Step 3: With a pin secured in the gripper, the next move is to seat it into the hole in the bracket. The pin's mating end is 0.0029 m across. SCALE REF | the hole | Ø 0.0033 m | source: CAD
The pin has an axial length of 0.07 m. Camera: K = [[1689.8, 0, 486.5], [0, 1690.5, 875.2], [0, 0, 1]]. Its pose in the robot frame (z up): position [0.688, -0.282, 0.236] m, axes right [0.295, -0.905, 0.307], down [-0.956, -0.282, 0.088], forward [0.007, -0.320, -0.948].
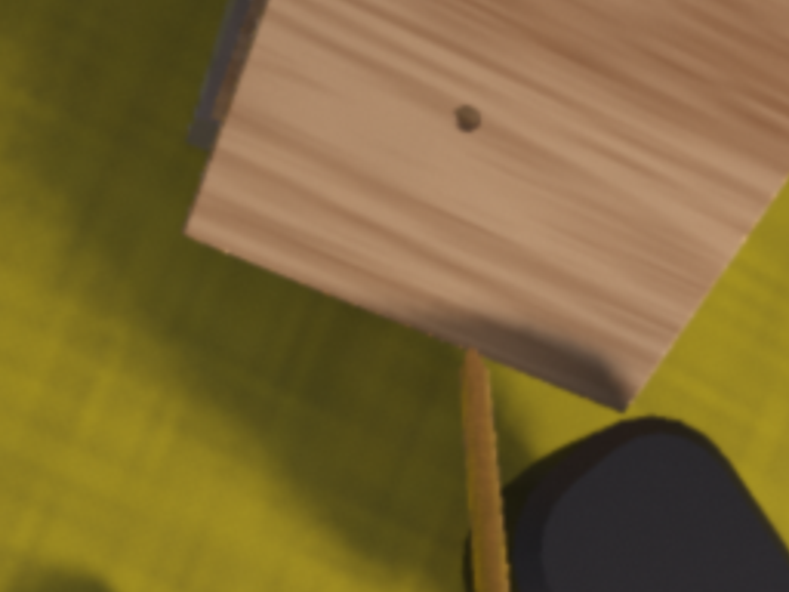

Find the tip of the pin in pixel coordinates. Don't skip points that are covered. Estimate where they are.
(471, 347)
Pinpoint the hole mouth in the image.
(466, 118)
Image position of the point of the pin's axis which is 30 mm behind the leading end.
(488, 552)
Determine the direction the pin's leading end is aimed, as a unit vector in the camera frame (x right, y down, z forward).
[-0.06, -0.79, 0.61]
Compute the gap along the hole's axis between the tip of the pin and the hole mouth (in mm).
37 mm
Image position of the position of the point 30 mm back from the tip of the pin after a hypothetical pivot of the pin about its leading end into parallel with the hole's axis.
(450, 568)
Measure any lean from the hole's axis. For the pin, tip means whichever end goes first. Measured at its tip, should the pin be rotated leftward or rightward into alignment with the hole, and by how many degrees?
Rightward, 6°
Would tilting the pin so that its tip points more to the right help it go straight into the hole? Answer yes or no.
yes
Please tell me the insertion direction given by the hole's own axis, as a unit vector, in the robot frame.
[0.82, 0.01, -0.58]
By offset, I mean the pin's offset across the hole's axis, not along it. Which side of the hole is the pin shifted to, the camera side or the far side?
The far side, 1 mm.
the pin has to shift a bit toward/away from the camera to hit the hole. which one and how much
toward, 1 mm
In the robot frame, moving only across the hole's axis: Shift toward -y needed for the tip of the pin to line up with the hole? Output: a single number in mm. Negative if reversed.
-3
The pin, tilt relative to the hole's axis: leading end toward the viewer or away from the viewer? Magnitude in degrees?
Away, 4°
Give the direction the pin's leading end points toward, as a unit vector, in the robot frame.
[0.75, 0.08, -0.66]
